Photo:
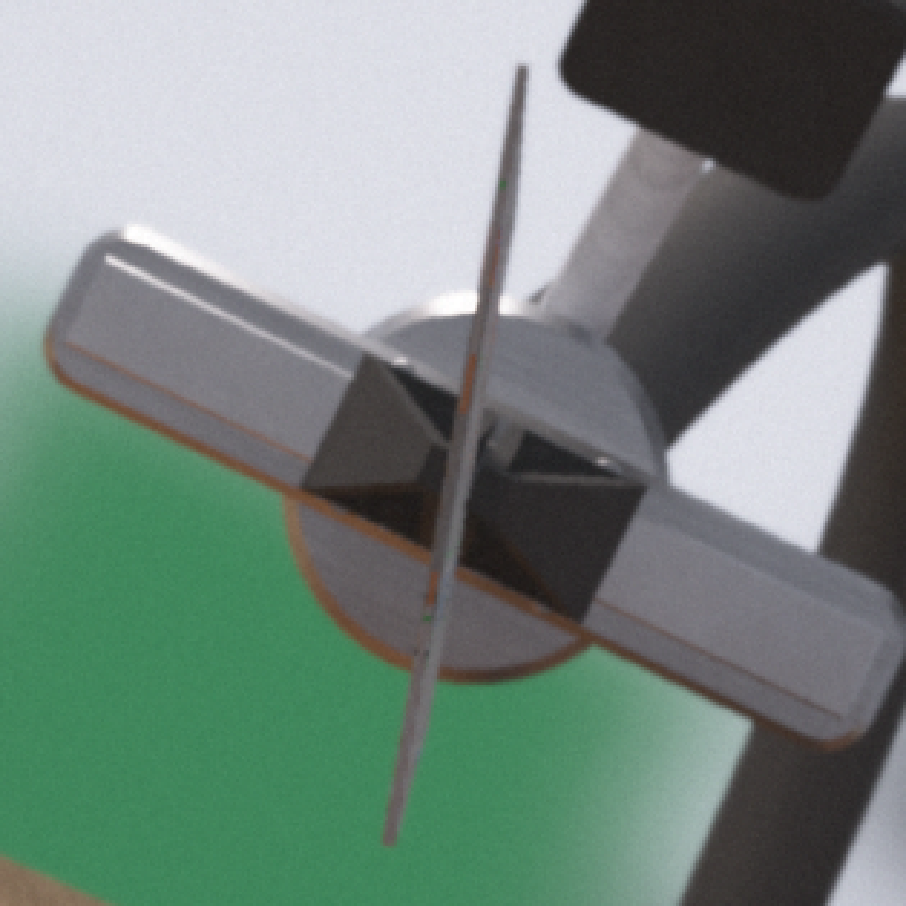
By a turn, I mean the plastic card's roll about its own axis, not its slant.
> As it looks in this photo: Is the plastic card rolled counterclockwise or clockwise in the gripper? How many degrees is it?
Counterclockwise, 16 degrees
